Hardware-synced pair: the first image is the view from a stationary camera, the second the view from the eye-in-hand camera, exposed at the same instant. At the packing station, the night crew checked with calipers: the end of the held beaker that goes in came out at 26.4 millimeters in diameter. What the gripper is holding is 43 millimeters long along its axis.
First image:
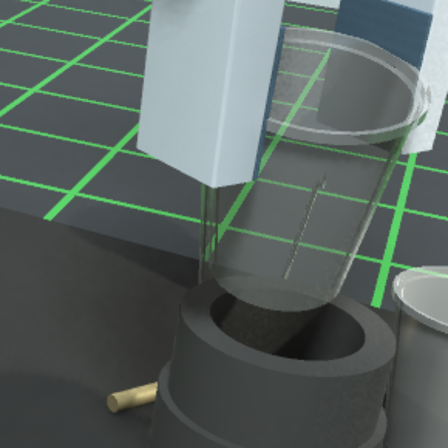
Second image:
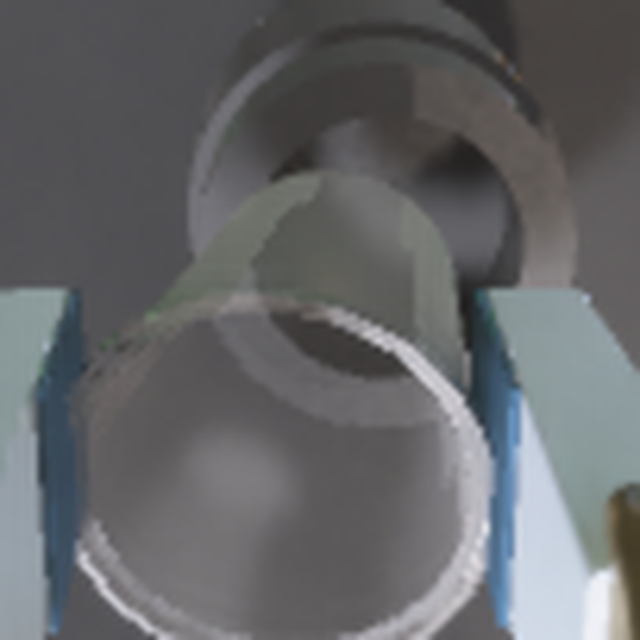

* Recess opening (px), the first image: [286, 322]
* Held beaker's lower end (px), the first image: [275, 269]
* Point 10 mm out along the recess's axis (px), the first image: [296, 278]
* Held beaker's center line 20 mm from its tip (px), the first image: [293, 185]
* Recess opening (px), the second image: [387, 250]
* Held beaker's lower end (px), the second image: [333, 283]
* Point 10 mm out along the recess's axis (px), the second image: [393, 274]
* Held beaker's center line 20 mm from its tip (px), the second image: [307, 371]
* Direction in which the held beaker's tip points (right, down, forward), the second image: [0.10, -0.51, 0.85]
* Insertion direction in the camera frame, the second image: [-0.06, -0.38, 0.92]
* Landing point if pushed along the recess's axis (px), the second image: [329, 249]
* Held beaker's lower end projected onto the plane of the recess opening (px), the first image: [263, 328]
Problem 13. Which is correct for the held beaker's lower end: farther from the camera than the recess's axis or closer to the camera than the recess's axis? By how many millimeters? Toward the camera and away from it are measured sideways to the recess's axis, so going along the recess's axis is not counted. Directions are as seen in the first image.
5.1 mm closer
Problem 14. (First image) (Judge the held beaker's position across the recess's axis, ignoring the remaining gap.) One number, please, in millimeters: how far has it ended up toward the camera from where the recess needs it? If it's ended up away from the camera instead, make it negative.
+5.1 mm
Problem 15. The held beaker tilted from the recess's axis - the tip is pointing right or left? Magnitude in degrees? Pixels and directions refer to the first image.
1.1 deg left
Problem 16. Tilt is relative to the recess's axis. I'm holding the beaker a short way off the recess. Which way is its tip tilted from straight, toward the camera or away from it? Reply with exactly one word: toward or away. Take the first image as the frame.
away
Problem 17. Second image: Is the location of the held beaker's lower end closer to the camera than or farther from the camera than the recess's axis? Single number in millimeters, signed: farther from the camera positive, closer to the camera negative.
-1.2
